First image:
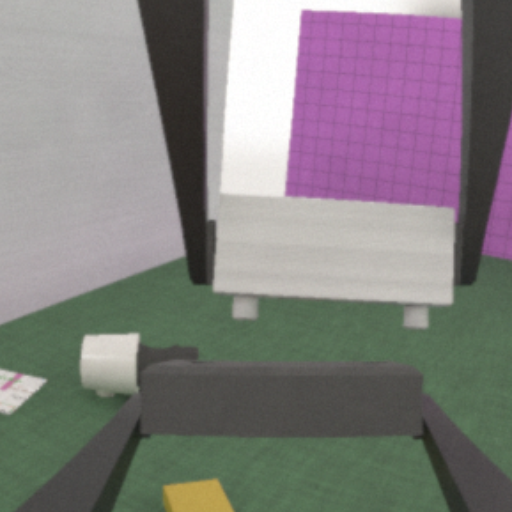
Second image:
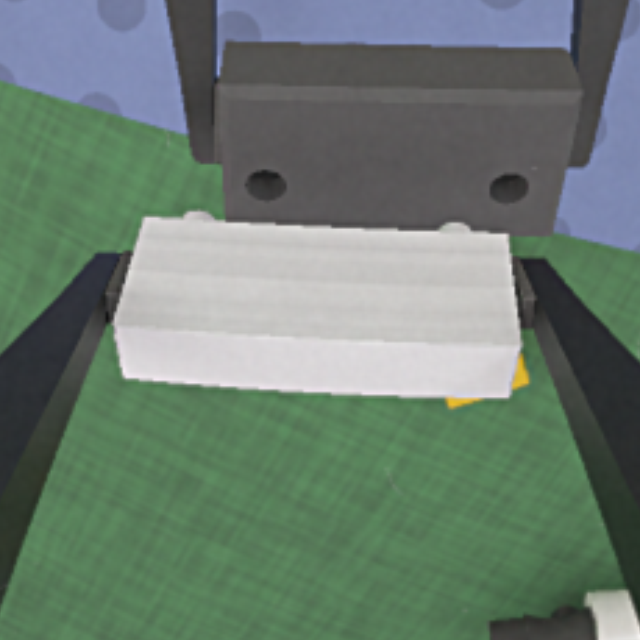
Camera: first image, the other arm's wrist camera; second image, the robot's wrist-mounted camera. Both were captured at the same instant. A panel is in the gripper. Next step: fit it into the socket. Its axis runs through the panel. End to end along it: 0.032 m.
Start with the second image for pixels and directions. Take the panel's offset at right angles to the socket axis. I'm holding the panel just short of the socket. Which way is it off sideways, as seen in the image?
Left.
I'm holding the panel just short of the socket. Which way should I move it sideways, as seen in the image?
Right.
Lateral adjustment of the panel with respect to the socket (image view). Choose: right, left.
Right
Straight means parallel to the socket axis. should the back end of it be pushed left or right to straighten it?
right
